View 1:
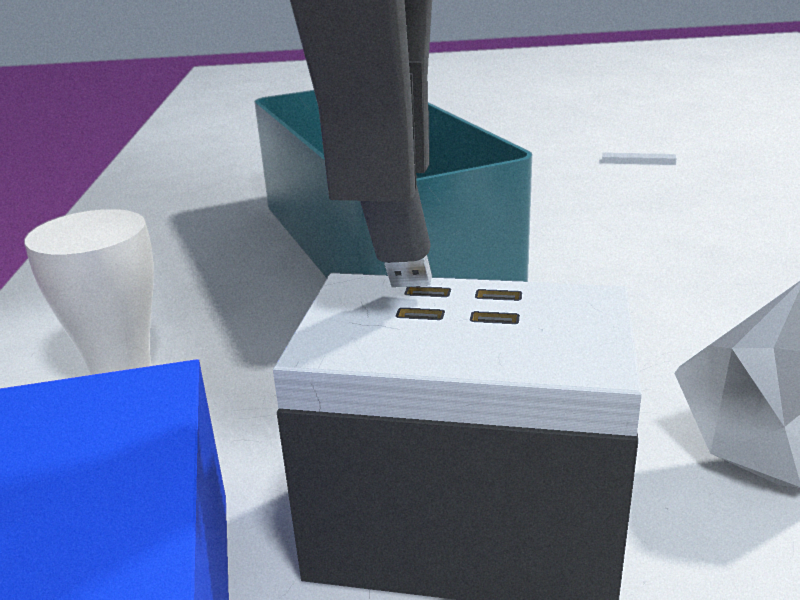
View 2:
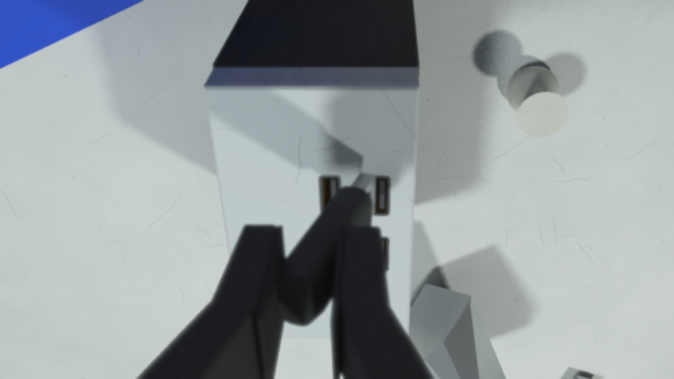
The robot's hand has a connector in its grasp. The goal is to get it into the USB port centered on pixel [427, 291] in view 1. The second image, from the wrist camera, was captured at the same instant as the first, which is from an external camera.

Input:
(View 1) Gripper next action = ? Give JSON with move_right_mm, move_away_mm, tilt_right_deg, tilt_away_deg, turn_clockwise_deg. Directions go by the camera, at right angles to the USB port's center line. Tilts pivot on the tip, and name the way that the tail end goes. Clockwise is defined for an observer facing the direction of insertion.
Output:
{"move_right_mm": 4.8, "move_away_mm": 2.3, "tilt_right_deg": 9, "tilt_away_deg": 14, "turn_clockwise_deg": 0}
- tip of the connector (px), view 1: (411, 282)
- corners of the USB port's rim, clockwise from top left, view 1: (409, 287), (448, 288), (446, 296), (406, 294)
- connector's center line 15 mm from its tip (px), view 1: (401, 243)
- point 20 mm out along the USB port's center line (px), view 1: (425, 231)
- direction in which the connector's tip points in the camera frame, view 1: [0.20, 0.72, 0.66]
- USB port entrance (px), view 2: (379, 196)
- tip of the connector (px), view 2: (367, 192)
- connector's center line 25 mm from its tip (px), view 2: (337, 236)
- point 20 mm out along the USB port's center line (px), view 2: (378, 239)
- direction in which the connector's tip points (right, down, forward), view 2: [0.33, -0.43, 0.84]
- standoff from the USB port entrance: 5 mm
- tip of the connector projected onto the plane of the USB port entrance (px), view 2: (368, 183)
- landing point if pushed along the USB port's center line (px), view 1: (412, 295)
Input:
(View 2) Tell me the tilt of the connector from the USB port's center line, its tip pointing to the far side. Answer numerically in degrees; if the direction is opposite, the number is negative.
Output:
6
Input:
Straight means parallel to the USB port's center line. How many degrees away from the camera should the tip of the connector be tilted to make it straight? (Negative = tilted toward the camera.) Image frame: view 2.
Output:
-6°
